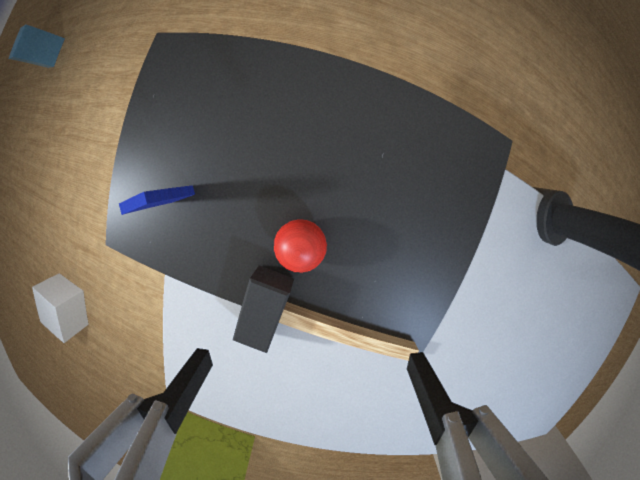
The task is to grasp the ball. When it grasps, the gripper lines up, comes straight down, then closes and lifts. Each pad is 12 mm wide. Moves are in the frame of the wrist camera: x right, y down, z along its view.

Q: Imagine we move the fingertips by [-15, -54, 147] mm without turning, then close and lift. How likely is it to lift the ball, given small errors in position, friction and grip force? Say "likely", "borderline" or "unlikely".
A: unlikely
